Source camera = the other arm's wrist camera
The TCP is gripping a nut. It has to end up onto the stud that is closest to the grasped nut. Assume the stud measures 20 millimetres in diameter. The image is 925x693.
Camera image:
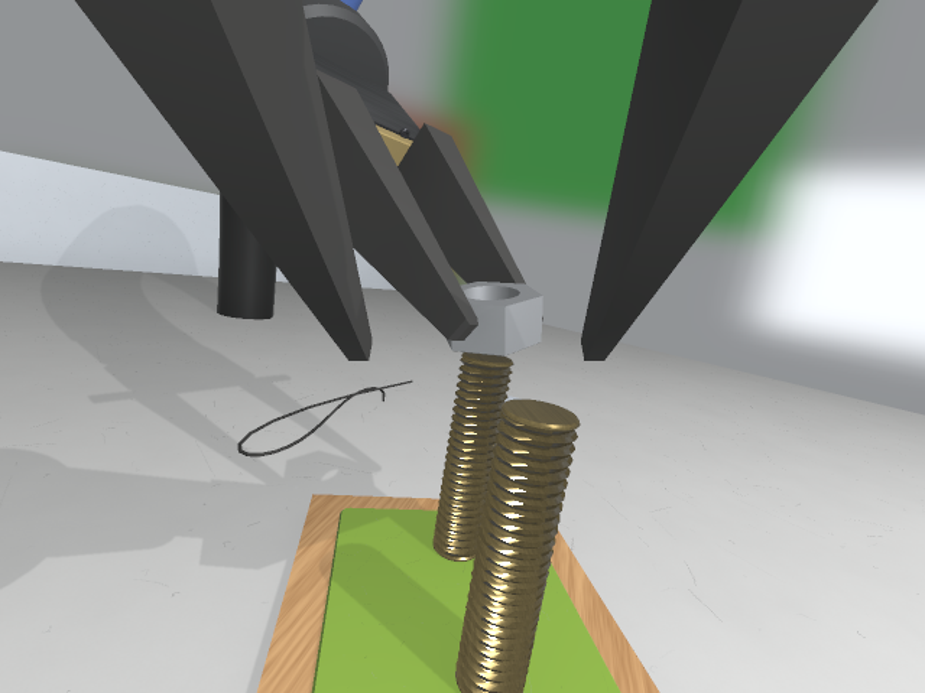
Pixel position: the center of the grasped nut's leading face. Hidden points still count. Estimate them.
[490, 338]
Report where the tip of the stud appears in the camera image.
[487, 356]
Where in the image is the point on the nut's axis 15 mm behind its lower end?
[490, 298]
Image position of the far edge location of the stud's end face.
[488, 352]
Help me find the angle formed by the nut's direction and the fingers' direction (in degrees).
53.1°
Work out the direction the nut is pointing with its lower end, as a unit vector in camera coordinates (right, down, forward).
[0.01, 0.93, 0.36]
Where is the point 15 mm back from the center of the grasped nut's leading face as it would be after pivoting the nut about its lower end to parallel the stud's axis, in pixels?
[497, 297]
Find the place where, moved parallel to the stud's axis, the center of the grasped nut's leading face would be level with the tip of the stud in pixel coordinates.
[487, 356]
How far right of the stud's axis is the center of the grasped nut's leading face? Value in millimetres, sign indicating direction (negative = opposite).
0.0
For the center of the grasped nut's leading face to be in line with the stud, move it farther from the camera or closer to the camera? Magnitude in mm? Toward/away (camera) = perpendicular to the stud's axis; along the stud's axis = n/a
Unclear from this view: somewhere between 8.0 mm closer and 4.0 mm farther. A closer look or another angle would help.
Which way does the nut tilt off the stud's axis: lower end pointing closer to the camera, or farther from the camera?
Farther
